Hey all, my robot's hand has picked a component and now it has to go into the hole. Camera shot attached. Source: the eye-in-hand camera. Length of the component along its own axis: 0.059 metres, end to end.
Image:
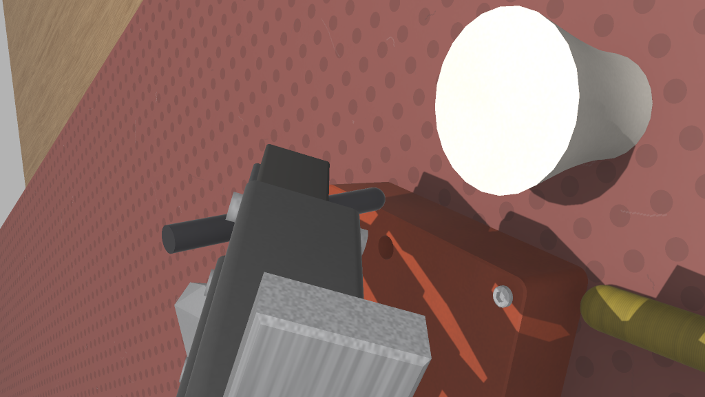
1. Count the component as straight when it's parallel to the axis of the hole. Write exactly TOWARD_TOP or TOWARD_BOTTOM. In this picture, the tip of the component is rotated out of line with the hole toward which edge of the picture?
TOWARD_TOP

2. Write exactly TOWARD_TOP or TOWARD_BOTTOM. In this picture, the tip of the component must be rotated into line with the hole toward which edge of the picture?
TOWARD_BOTTOM

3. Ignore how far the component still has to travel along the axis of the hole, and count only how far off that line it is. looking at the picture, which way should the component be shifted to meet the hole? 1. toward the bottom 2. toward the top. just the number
1

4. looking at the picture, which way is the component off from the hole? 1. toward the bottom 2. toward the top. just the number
2

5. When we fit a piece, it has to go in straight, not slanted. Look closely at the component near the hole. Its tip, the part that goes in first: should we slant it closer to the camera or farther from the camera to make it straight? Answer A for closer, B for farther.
A

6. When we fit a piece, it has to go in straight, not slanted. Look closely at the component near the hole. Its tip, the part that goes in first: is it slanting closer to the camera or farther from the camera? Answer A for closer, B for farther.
B

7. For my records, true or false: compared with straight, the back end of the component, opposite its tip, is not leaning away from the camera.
True

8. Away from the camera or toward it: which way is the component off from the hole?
toward

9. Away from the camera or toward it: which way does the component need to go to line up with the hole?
away

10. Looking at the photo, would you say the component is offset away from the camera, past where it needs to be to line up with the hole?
No
